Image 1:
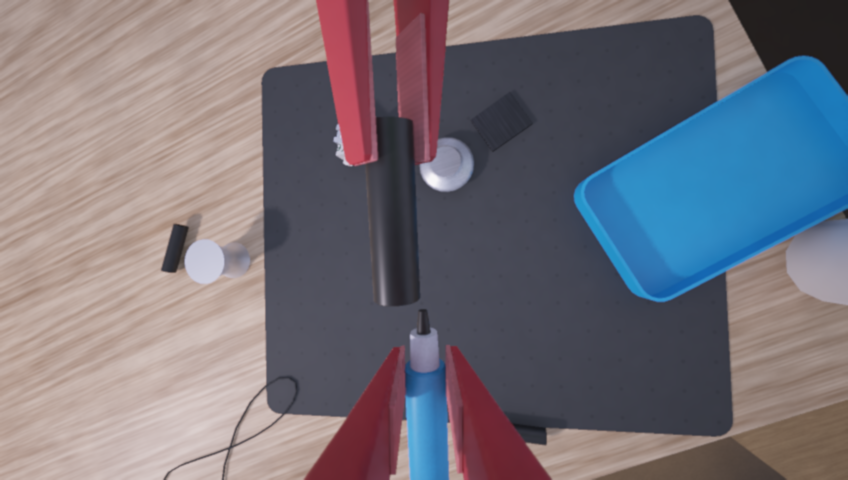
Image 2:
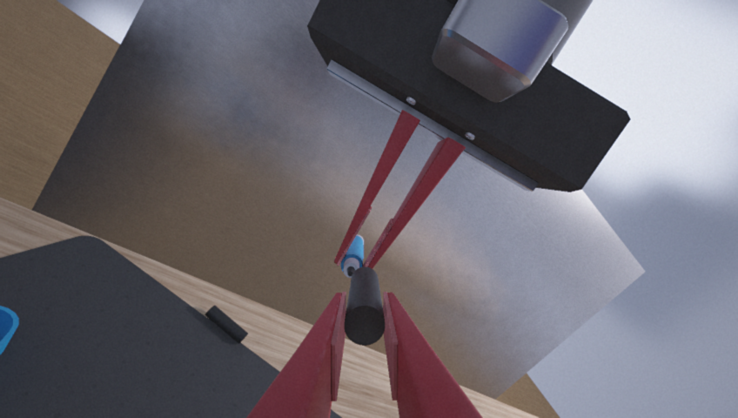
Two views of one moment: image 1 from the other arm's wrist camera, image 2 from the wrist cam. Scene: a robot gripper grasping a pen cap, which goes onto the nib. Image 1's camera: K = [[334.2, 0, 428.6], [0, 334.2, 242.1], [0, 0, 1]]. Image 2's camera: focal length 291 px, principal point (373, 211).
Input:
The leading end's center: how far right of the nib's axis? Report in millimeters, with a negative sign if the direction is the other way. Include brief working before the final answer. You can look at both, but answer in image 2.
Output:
Leading end at (364, 279), nib at (350, 274)
Gap along the axis ≈ 4.7 mm
Pushed straight on, it lands at (364, 277)
Its miss has a component of 14.7 px right
Scale that way ≈ 1.87 px/mm
Offset = 14.7 / 1.87 = 7.9 mm
Answer: 7.9
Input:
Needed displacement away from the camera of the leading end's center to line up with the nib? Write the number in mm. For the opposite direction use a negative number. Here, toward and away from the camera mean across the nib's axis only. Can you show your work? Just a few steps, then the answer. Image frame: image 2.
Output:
Image 2: leading end at (364, 279), nib at (350, 274)
Image 1: leading end at (397, 299), nib at (422, 310)
Let g be the gap along the axis, d the offset away from image 2's camera, and s the offset to the right in image 2
s ≈ 7.8 mm
In image 2 it looks 1.8 mm out along the axis: 0.28 g + 0.96 d - 0.08 s = 1.8
In image 1 it looks 3.7 mm out along the axis: 0.94 g + 0.31 d - 0.14 s = 3.7
Solving: g = 4.7 mm, d = 1.1 mm
Answer: -1.1
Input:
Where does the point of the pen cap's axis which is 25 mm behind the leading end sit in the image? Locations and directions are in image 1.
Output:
(392, 216)
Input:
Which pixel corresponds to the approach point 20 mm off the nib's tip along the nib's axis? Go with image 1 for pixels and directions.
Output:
(420, 247)
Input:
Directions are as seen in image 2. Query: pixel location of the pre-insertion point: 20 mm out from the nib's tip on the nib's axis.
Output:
(348, 286)
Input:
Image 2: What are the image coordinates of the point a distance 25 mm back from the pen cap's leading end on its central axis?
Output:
(364, 297)
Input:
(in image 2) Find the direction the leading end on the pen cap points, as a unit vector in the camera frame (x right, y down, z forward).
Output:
[-0.03, -0.07, 1.00]
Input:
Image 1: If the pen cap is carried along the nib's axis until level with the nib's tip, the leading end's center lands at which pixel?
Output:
(397, 314)
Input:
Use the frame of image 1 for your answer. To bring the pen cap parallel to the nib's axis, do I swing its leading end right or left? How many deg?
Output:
0 degrees
